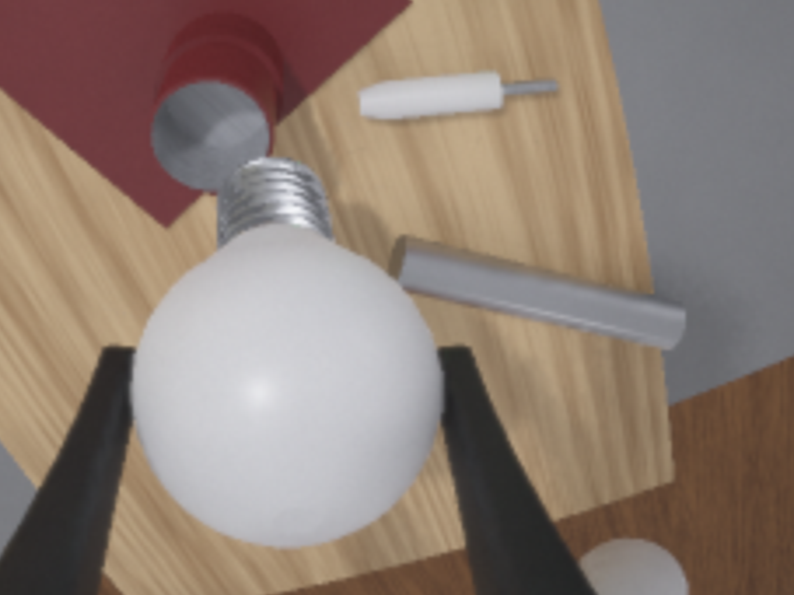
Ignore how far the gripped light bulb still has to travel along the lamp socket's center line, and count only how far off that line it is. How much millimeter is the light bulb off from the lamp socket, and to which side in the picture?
16 mm to the right
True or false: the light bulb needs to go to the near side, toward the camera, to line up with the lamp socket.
True
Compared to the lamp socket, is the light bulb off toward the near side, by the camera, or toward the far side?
Toward the far side, 12 mm.
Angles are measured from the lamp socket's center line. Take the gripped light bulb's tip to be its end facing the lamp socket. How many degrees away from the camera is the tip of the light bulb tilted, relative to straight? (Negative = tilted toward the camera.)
-8°
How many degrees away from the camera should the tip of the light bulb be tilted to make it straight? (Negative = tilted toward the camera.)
8°
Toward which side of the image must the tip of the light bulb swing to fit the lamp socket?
Right
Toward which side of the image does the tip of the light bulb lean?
Left
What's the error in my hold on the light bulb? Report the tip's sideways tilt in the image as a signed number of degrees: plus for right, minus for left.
-4°
